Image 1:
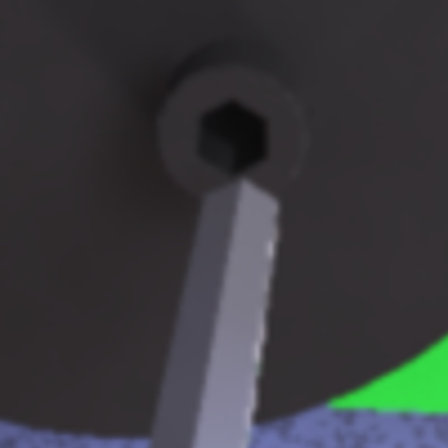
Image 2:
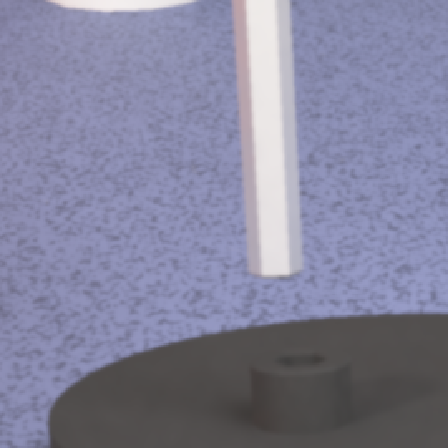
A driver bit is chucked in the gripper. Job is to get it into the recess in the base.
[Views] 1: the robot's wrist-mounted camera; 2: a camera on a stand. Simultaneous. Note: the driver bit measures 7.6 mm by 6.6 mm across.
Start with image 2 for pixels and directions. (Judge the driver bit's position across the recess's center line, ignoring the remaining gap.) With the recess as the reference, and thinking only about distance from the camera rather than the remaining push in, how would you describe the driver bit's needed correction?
Further from the camera
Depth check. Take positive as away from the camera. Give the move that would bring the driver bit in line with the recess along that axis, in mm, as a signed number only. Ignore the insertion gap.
+1.9
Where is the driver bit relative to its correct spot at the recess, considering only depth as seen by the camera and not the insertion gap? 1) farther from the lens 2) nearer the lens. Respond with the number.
2
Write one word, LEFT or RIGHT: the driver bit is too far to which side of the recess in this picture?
LEFT
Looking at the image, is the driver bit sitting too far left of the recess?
Yes
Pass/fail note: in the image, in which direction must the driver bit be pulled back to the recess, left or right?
Right
